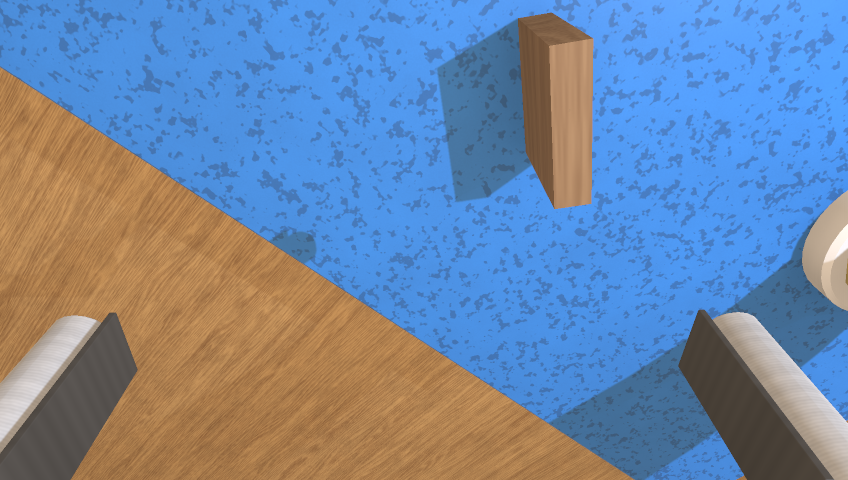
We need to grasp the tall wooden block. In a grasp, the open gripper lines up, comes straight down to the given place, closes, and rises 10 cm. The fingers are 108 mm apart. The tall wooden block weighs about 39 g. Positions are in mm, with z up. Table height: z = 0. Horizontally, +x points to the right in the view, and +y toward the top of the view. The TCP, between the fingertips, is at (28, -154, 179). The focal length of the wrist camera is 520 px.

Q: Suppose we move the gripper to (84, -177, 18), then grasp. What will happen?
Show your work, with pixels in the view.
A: Open fingertips: (415, 145) and (638, 145)
Their height above the table: 18 mm
Way in: clear.
The fingers overlap it by 45 mm from their tips.
Width at the pads: 14 mm
Once gripped, the pads press on it head-on.
Weight: about 39 g
Center of mass: (552, 106), 24 mm horizontally from the middle of where it's gripped
The pads can hold that.
Answer: It's held firmly, and lifts cleanly.
